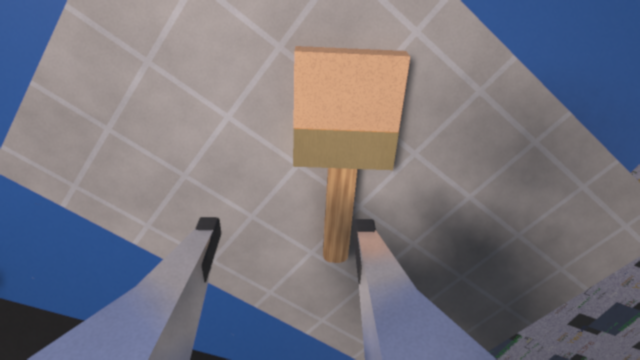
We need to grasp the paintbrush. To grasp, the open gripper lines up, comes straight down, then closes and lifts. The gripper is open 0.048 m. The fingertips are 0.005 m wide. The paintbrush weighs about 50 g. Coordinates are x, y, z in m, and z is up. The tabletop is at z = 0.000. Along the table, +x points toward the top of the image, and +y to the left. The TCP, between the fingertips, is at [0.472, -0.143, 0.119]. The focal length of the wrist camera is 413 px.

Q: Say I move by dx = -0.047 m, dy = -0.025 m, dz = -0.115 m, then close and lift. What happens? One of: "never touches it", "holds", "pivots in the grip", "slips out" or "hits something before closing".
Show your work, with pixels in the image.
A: Open fingertips: [302, 175] and [375, 176]
Their height above the table: 0.005 m
Way in: clear.
The fingers overlap it by 0.007 m from their tips.
Width at the pads: 0.017 m
Once gripped, the pads press on it head-on.
Weight: about 50 g
Center of mass: [343, 147], 0.023 m horizontally from the middle of where it's gripped
The pads can hold that.
Answer: holds

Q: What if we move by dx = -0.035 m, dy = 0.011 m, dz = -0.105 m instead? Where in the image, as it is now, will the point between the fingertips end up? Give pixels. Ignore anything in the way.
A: [282, 166]

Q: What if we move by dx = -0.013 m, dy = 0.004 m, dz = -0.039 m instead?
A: [285, 196]

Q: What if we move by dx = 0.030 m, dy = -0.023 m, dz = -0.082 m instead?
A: [342, 75]
